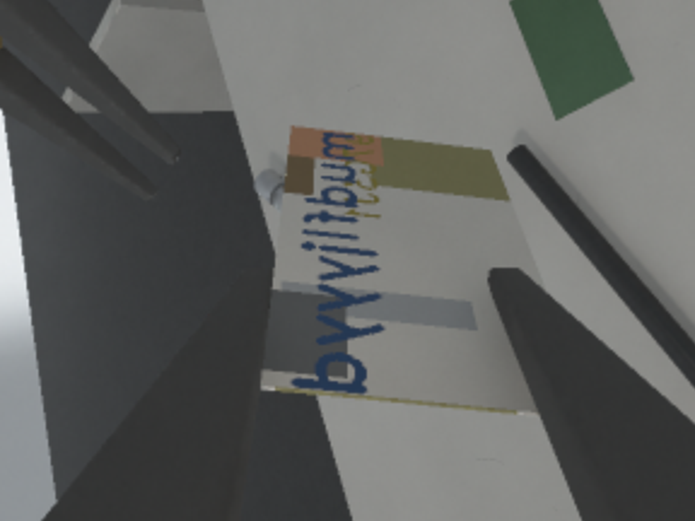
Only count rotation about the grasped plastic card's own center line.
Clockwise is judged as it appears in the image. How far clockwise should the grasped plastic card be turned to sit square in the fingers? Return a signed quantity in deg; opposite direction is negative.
-8
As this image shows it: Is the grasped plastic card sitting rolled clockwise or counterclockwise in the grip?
clockwise
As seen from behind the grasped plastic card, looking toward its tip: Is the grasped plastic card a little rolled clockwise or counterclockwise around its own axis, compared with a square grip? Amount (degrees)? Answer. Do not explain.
8° clockwise
